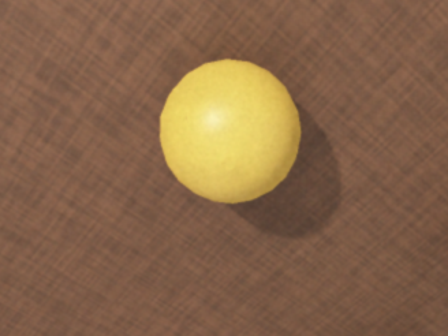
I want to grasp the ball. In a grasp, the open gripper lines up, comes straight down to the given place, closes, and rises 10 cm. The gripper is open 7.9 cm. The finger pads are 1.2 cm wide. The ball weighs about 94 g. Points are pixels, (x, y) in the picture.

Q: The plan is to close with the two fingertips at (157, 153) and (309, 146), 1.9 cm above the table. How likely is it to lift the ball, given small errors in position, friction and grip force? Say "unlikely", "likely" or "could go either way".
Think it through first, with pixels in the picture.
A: Way in: clear.
The fingers overlap it by 4.7 cm from their tips.
Width at the pads: 6.5 cm
Once gripped, the pads press on it about 10° from head-on.
Weight: about 94 g
Center of mass: (230, 133), 1.5 cm horizontally from the middle of where it's gripped
The pads can hold that.
Answer: likely
